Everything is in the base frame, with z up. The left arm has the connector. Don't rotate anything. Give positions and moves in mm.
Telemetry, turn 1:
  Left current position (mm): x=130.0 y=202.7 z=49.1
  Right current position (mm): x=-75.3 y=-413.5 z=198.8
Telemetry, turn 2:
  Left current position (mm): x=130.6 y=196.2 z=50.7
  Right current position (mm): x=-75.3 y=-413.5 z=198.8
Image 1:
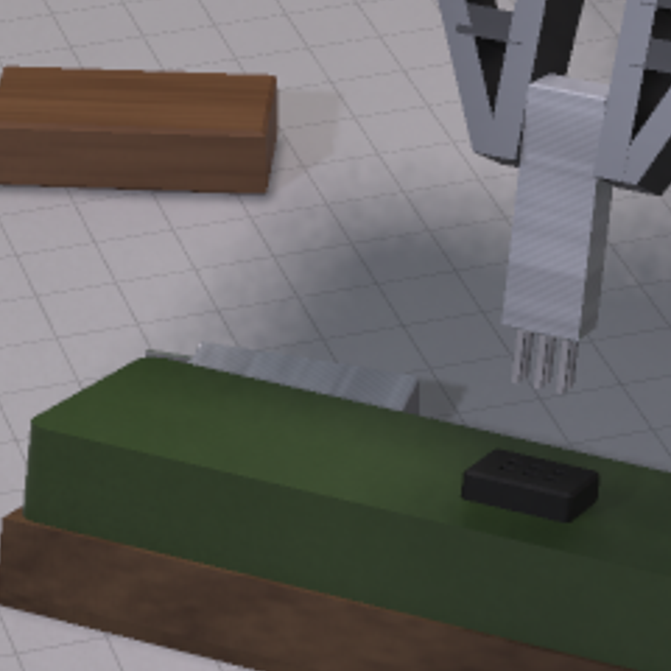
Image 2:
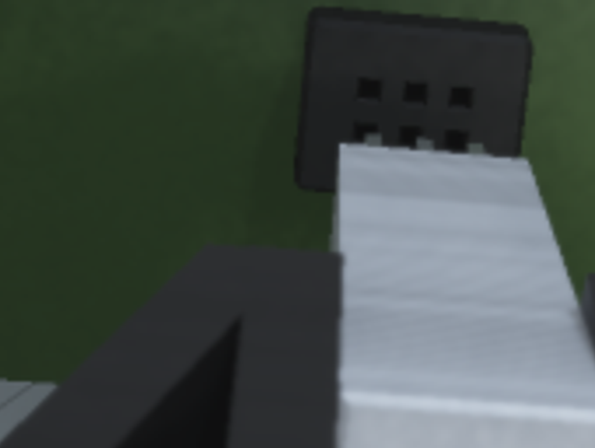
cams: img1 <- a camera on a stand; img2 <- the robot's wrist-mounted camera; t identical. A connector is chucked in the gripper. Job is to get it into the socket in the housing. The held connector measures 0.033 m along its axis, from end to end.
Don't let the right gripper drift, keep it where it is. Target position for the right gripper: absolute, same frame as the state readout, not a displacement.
x=-75.3 y=-413.5 z=198.8

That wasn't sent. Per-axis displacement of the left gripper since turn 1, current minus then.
x=0.6 y=-6.5 z=1.6
